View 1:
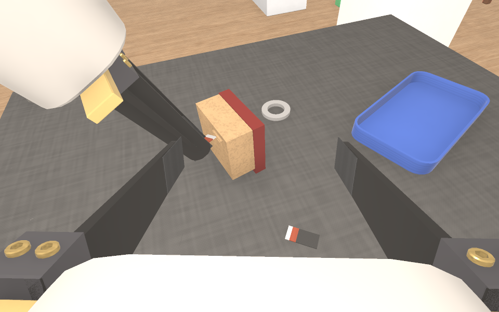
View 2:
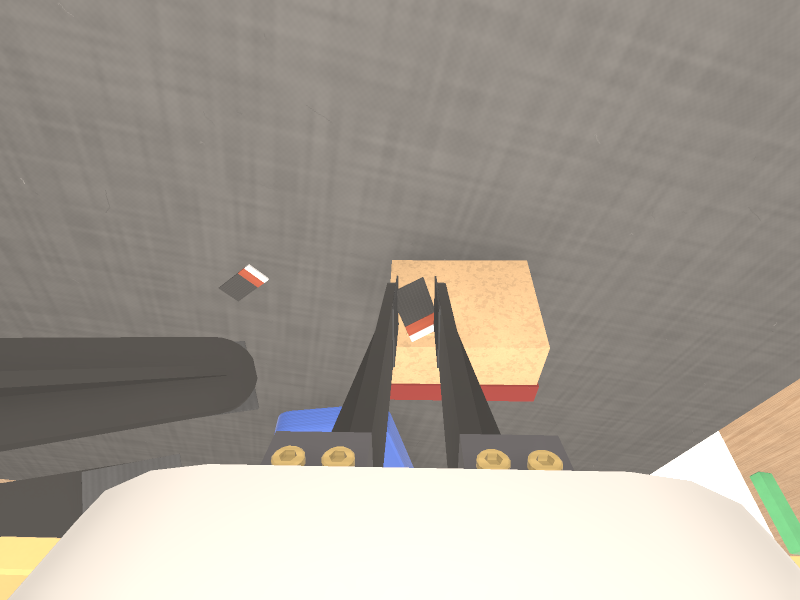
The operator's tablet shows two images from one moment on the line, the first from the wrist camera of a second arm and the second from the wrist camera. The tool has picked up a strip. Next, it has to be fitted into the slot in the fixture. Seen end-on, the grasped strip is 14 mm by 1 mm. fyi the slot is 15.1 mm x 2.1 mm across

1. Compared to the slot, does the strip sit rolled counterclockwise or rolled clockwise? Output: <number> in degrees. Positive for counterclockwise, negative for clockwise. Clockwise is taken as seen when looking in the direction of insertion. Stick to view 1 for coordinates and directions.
22
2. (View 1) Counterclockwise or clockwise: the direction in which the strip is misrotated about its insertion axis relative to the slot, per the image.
counterclockwise
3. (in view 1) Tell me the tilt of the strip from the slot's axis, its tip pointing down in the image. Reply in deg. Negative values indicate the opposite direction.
-11
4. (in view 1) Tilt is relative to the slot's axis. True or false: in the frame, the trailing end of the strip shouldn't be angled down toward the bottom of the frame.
True
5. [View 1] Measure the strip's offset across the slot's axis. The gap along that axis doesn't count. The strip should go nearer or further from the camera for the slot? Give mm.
Further, 5.4 mm.
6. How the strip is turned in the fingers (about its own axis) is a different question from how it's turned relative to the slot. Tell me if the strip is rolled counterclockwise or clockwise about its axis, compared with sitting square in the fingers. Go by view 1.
Counterclockwise
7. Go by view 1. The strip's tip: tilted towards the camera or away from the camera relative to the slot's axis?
Away
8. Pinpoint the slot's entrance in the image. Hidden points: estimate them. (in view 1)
(216, 138)
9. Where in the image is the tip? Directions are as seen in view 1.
(211, 135)
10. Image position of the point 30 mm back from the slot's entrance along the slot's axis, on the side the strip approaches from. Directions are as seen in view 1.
(188, 150)
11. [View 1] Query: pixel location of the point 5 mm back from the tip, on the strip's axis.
(207, 138)
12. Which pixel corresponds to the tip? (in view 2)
(426, 333)
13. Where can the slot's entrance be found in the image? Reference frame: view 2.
(428, 329)
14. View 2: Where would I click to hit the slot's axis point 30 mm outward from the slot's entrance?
(430, 279)
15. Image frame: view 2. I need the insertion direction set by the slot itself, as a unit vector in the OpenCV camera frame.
[0.02, 0.69, 0.72]
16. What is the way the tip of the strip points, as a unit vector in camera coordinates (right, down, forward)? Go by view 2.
[0.29, 0.66, 0.69]
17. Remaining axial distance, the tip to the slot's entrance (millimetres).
4.6 mm
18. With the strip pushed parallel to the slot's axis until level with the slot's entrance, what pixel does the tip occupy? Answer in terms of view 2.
(426, 340)
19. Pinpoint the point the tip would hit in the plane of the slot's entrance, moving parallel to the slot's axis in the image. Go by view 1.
(216, 133)
